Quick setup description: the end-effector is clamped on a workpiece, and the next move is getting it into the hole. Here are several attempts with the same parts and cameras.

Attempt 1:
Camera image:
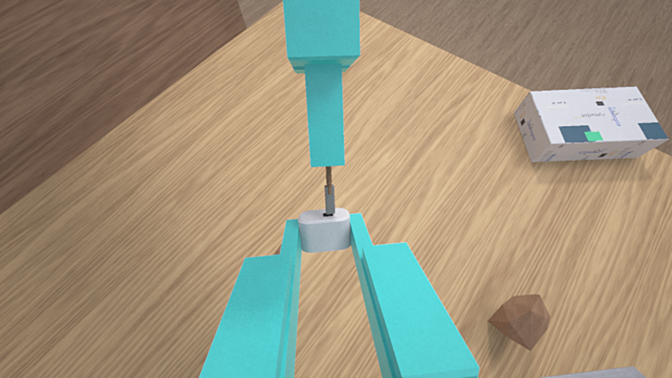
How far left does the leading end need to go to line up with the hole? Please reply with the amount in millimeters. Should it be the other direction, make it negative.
1.2

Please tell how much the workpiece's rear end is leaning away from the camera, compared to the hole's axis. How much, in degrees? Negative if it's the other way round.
3

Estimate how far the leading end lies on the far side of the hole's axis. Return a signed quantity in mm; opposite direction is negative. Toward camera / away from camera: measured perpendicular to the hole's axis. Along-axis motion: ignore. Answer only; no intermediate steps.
-2.5

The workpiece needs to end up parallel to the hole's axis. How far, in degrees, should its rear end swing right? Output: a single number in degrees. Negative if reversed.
-2

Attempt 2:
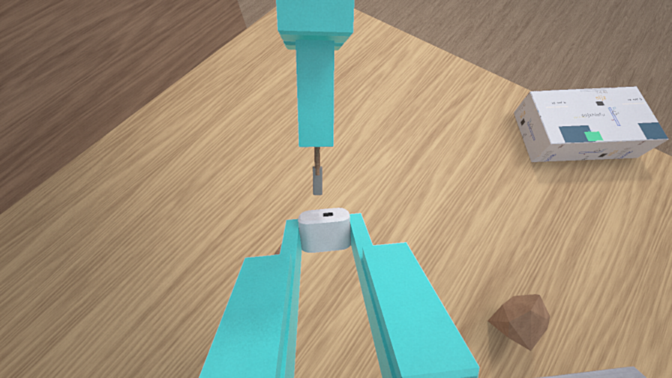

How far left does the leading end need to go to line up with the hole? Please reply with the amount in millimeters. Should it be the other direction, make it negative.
-4.0

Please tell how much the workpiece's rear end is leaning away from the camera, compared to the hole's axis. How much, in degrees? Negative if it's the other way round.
-1

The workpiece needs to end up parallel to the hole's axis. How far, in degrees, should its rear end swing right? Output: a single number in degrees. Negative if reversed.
-4

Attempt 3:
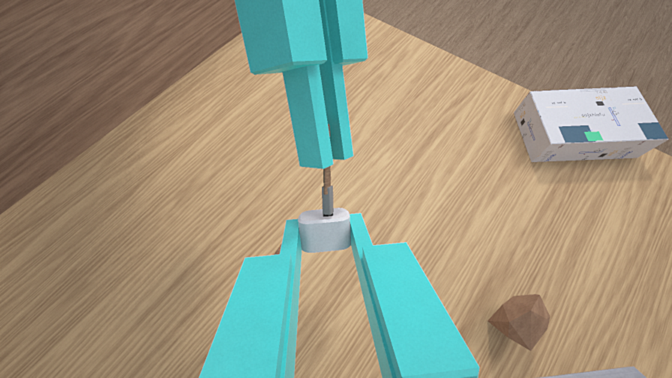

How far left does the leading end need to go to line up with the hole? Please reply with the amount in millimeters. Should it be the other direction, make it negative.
0.1

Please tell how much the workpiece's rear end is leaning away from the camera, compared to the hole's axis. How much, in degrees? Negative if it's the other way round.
4

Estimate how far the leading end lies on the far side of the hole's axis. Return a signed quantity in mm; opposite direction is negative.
-3.3

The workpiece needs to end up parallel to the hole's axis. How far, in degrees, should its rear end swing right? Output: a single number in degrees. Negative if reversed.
-3

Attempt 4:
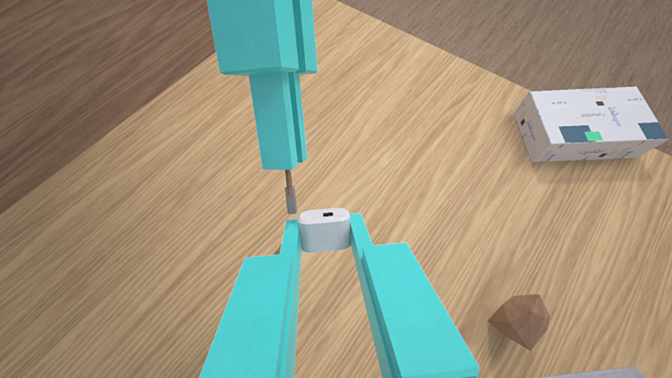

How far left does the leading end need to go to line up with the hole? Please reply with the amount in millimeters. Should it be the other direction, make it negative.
-16.7

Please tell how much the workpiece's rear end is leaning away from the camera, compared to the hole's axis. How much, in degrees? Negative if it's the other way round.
4

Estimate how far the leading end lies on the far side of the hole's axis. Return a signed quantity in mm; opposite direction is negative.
4.7

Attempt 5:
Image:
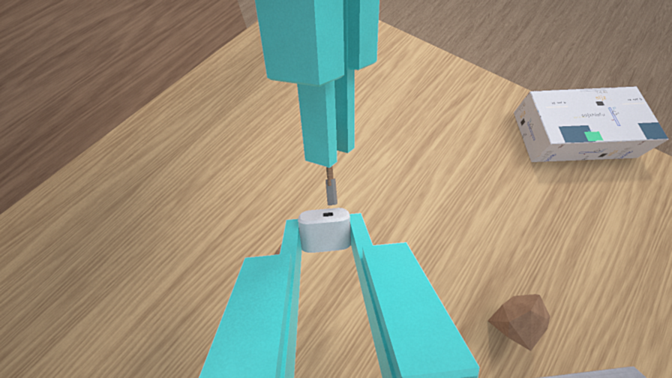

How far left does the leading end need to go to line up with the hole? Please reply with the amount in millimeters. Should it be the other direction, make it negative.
2.6

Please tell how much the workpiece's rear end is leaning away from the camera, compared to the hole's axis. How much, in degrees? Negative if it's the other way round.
13

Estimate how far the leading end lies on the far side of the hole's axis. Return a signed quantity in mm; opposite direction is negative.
7.1

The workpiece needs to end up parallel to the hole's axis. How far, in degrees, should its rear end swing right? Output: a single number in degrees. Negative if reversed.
1

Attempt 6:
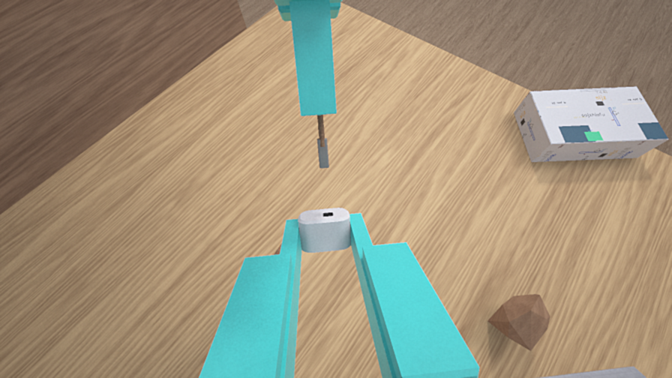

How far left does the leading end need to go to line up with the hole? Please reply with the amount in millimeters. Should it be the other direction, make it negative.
0.0

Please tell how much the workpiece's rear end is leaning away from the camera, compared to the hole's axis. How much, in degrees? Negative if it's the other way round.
0

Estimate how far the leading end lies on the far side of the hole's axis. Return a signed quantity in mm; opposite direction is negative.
0.0

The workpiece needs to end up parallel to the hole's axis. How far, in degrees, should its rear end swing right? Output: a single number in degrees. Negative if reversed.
0

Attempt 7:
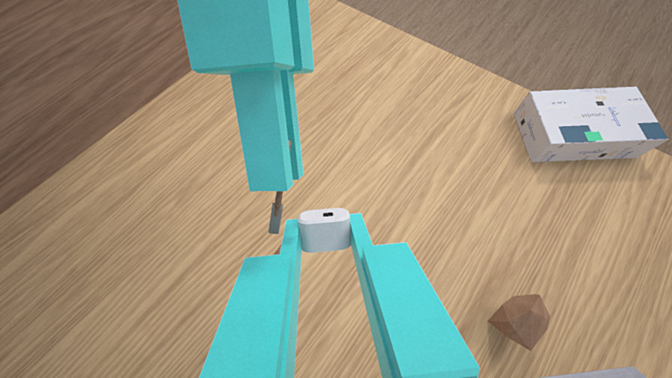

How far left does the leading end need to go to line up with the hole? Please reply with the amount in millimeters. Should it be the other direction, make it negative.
-24.8

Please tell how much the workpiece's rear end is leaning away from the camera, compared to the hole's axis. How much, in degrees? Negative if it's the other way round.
-13

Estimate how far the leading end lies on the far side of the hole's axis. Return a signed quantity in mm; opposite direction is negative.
-12.6

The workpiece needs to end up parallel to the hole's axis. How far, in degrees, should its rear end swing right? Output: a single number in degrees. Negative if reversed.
-15

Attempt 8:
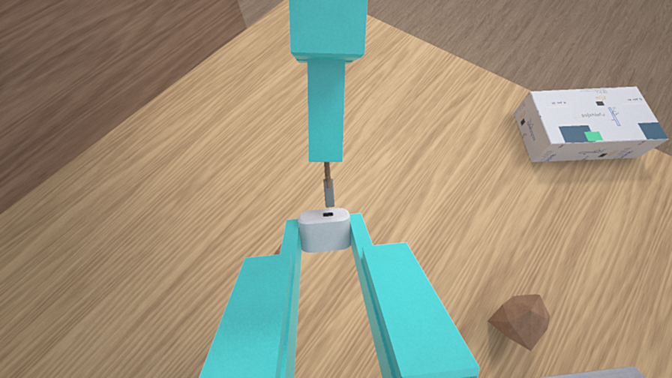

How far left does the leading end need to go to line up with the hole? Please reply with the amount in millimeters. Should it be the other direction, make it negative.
1.2

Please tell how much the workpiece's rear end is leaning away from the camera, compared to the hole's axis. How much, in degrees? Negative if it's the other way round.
0

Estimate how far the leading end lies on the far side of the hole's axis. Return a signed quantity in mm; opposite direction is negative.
-0.2

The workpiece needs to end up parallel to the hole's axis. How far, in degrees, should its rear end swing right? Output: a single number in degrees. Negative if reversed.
0
